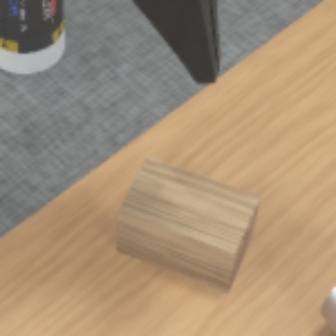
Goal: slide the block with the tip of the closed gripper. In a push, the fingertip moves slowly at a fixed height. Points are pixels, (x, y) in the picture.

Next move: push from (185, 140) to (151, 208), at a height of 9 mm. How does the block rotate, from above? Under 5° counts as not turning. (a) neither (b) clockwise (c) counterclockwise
c
